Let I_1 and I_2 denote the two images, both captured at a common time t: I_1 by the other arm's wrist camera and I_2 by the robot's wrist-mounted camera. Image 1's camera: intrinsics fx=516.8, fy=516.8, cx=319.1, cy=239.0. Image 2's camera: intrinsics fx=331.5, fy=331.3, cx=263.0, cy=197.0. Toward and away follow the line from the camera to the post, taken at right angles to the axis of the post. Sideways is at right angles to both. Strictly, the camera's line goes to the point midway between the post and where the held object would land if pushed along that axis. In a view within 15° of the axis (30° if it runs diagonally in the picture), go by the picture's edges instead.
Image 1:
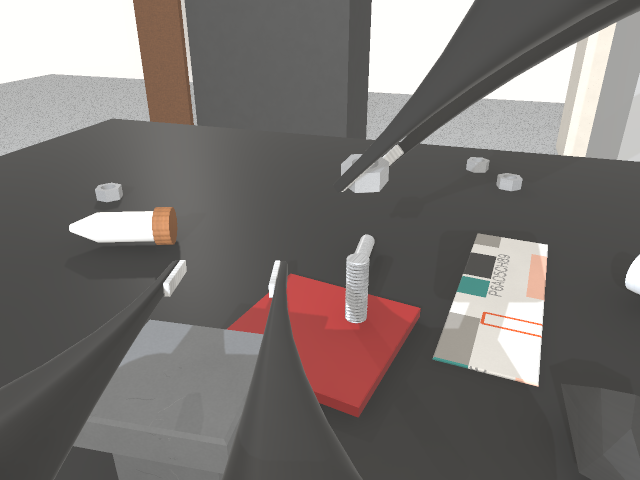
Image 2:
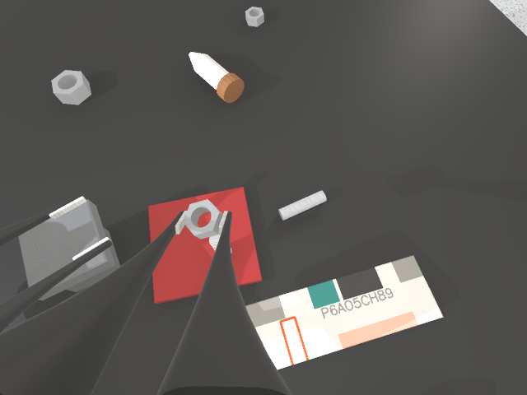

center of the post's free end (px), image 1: [358, 258]
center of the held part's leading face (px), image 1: [364, 182]
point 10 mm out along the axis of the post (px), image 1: [358, 236]
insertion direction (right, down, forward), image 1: [0.00, 0.90, 0.44]
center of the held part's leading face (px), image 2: [207, 221]
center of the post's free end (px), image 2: [217, 239]
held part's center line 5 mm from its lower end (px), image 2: [203, 219]
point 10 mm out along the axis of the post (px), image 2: [214, 234]
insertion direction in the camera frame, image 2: [0.05, 0.41, 0.91]
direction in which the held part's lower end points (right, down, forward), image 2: [0.20, 0.33, 0.92]
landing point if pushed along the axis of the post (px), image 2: [218, 241]
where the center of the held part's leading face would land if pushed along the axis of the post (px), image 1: [361, 258]

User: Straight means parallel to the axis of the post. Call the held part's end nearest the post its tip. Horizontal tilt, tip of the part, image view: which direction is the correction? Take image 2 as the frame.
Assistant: Left

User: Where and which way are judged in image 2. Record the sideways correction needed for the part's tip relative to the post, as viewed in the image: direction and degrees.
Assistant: Left, 10°

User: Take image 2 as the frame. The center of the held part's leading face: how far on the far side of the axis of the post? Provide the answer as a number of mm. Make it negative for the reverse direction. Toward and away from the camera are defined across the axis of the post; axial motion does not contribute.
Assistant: -1.5

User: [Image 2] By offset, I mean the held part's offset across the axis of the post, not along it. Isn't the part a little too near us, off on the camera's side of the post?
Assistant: Yes

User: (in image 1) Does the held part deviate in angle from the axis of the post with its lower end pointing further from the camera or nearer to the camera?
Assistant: further

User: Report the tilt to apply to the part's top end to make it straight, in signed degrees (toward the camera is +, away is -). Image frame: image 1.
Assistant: -10°
